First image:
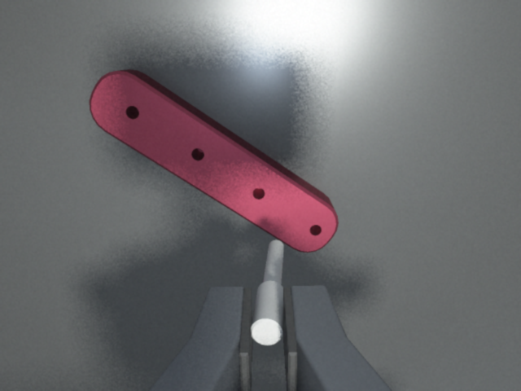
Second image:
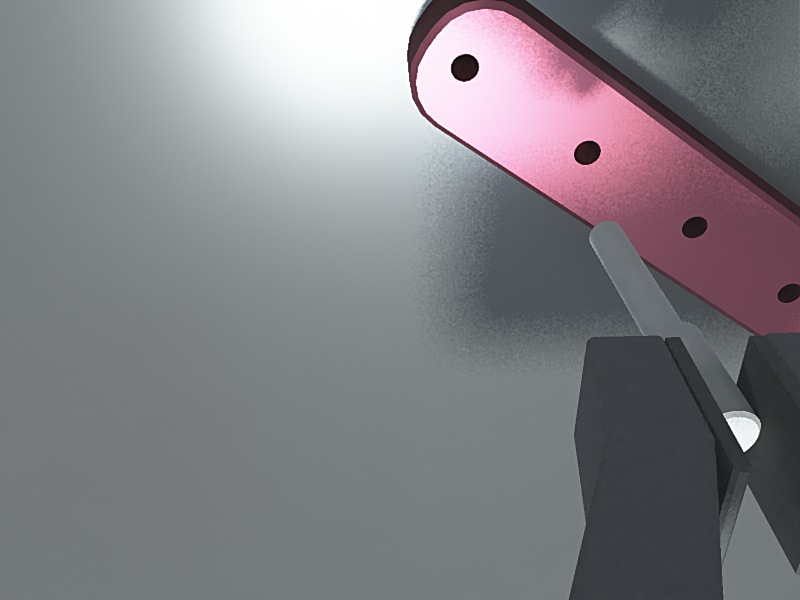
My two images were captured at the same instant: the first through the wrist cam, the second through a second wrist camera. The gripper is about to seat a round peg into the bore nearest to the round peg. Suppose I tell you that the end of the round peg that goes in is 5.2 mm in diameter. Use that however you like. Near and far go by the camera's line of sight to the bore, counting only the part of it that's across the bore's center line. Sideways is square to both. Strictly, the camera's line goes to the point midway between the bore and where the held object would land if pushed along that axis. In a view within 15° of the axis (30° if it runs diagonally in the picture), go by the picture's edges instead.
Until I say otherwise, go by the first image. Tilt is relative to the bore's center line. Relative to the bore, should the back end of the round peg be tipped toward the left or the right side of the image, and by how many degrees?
Toward the right side, 4.8 degrees
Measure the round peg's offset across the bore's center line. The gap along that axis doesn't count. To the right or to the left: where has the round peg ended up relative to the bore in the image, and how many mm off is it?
To the right, 6.4 mm
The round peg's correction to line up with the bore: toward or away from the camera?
Toward
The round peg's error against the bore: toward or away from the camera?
Away
